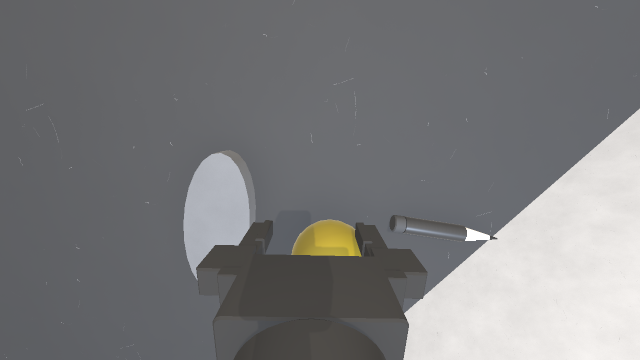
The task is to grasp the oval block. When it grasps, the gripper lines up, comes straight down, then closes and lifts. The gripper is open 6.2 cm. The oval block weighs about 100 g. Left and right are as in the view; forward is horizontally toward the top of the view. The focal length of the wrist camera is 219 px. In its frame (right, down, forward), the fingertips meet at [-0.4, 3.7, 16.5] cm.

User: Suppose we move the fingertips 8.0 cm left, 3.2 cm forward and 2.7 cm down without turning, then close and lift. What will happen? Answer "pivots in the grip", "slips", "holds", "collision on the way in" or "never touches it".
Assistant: holds

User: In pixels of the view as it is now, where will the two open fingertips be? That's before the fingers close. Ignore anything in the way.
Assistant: [180, 178] and [255, 180]

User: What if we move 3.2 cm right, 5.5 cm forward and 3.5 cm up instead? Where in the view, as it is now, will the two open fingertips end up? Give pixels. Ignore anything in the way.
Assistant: [314, 163] and [429, 167]

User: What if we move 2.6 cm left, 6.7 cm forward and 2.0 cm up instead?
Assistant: [215, 139] and [320, 142]

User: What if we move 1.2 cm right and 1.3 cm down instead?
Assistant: [291, 220] and [367, 221]

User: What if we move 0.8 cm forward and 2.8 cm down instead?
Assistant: [278, 203] and [350, 205]
